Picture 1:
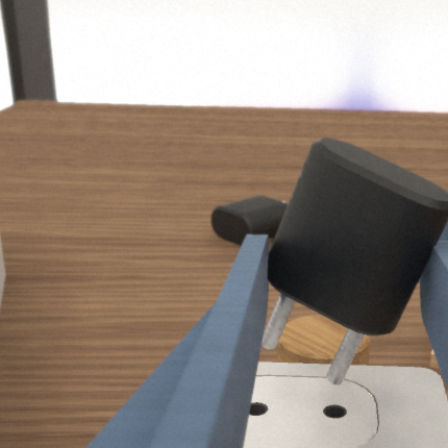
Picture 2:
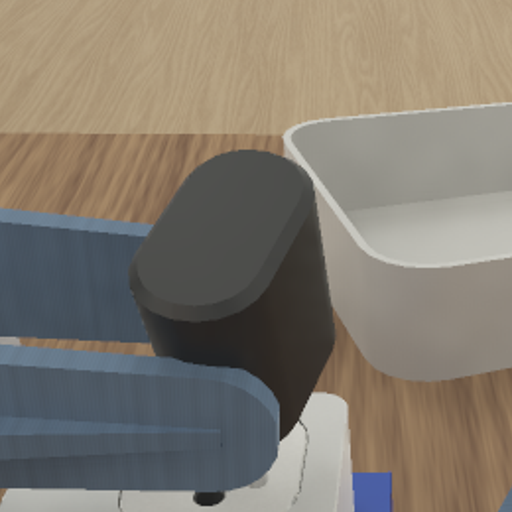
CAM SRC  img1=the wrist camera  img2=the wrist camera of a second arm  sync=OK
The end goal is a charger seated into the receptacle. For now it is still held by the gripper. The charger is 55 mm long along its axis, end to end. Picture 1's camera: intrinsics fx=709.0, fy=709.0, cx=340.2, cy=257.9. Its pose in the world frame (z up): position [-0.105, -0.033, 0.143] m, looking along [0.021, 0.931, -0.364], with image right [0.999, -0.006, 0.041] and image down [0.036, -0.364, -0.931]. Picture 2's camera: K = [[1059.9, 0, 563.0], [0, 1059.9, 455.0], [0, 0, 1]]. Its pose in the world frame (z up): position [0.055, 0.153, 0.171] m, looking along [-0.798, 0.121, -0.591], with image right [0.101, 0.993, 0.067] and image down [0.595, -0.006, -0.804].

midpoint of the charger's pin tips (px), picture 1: [300, 363]
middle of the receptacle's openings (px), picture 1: [295, 410]
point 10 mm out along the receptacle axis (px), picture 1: [296, 374]
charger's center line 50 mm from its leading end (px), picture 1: [377, 186]
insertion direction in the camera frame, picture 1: [-0.04, 0.93, 0.36]
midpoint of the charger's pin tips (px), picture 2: [277, 438]
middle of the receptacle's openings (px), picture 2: [217, 464]
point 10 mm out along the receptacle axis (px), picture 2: [210, 421]
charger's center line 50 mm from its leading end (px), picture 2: [229, 245]
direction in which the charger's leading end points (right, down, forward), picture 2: [-0.08, 0.56, 0.83]
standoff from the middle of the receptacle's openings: 0.6 cm
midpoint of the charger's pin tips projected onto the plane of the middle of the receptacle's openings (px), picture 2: [280, 465]
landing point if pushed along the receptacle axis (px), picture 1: [299, 384]
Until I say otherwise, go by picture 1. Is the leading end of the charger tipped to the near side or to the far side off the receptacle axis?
far side
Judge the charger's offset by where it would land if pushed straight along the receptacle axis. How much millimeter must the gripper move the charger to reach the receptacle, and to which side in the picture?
1 mm to the left
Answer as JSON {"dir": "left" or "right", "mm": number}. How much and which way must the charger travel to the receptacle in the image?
{"dir": "left", "mm": 1}
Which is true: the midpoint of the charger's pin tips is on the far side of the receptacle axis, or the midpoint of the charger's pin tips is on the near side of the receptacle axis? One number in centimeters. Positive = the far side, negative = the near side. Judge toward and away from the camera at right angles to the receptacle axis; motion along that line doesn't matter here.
1.2
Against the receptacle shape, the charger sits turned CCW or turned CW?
CW
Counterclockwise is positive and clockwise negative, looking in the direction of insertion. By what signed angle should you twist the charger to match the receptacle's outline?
+18°
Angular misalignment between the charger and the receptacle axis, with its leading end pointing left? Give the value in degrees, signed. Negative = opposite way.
20
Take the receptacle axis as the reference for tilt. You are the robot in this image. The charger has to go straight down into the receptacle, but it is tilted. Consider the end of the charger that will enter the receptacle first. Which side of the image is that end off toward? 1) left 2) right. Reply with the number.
1
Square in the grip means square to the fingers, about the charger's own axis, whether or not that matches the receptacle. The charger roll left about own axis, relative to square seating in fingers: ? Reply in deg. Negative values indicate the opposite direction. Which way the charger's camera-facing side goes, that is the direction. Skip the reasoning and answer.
20
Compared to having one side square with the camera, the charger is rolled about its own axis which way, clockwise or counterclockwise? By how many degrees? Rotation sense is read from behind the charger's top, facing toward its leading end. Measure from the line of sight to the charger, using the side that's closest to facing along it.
clockwise, 9 degrees
